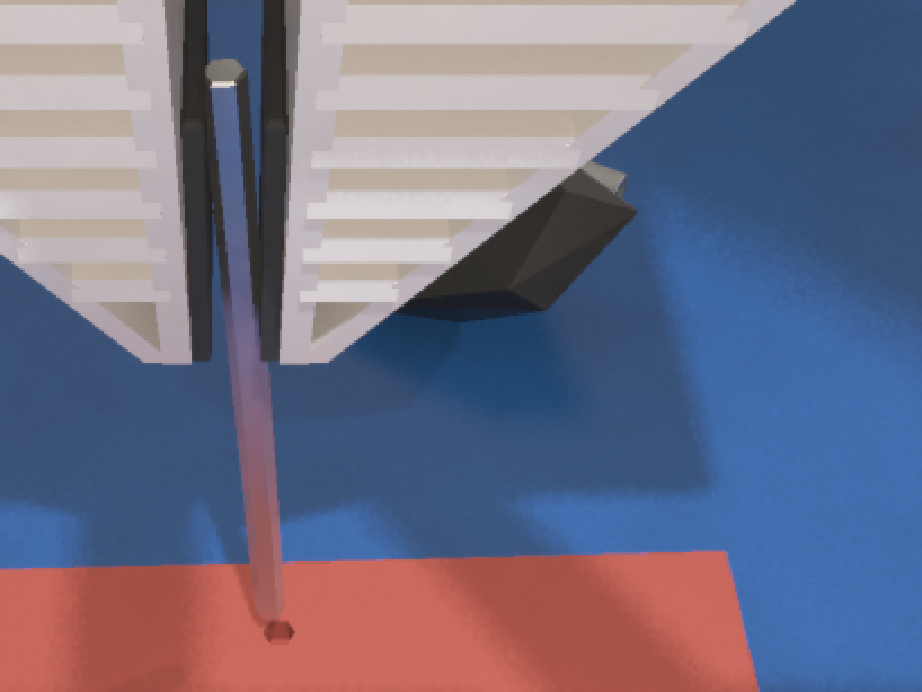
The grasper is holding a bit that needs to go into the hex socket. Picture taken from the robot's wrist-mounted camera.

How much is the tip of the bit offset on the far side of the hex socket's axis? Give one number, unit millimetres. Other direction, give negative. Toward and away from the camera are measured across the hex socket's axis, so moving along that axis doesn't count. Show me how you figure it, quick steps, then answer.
Bottom at [270, 608], hex socket at [278, 632]
Gap along the axis ≈ 6.0 mm
Pushed straight in, it lands at [272, 635]
Its miss has a component of 2.7 px to the near side
Scale that way ≈ 7.06 px/mm
Offset = 2.7 / 7.06 = 0.4 mm
Final answer: -0.4

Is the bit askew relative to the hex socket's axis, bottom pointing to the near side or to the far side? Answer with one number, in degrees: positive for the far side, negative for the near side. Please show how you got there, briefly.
If it were straight, the bit would be seen about 33° from end-on
It's seen about 32° from end-on
Its rear end leans 33 - 32 = 1° to the near side, so its bottom points to the far side
Final answer: 1

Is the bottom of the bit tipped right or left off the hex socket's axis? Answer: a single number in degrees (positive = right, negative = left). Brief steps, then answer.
Bottom at [270, 608]
50 mm back along its center line: [243, 297]
If it were straight, that would be at [240, 289]
The difference has a component of 1.7 px right
At about 11.78 px/mm, that's 1.7 / 11.78 = 0.1 mm
Its rear end leans asin(0.1 / 50) = 0° that way
Final answer: 0
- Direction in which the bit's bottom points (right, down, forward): [0.06, 0.55, 0.84]
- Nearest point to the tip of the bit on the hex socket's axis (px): [276, 605]
